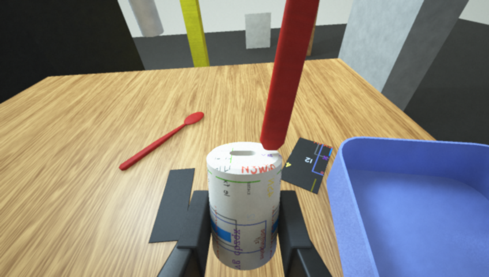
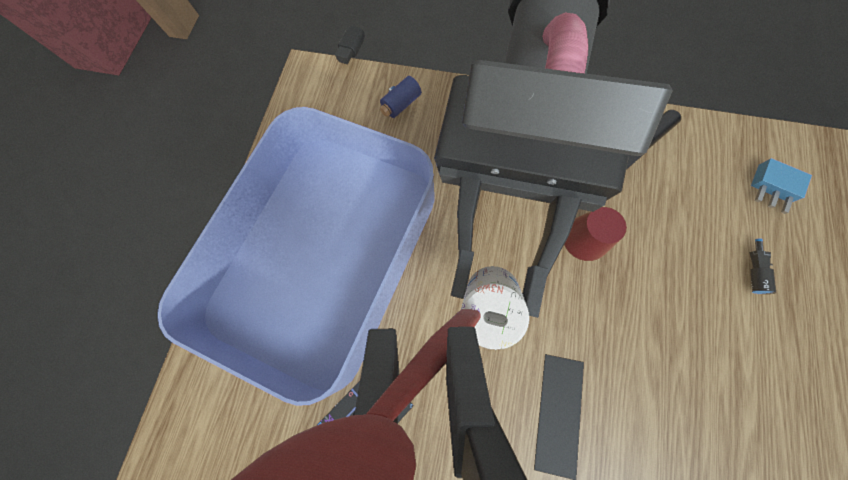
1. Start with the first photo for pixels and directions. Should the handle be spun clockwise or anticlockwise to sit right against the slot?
clockwise
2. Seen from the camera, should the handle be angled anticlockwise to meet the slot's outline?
No
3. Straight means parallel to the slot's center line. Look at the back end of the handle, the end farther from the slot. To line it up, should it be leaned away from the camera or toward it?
Away
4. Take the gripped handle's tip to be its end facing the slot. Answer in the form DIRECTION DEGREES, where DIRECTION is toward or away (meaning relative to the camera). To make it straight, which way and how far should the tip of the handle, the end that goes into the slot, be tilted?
toward 5
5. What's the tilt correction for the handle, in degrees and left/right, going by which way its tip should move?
8° right
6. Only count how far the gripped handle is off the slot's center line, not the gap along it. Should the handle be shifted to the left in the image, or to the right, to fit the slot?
It should be shifted to the left.
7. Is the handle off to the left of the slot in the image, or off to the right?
It's off to the right.
